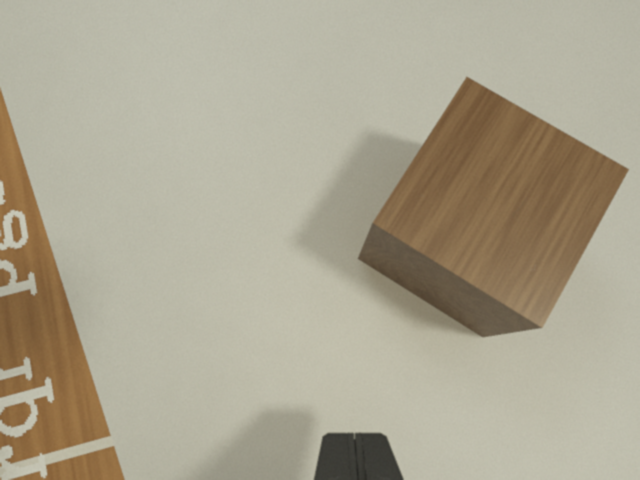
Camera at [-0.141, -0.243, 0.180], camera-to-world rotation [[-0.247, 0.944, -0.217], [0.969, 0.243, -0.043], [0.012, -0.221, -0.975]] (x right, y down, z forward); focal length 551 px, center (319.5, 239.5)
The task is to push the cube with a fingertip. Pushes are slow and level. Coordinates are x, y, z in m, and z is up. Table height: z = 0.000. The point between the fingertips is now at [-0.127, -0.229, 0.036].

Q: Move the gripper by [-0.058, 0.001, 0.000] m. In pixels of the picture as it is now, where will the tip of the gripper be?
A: [408, 220]

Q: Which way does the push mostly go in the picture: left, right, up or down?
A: up

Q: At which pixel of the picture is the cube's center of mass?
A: [475, 219]

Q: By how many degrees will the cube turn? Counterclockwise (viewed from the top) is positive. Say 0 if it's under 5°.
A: -15
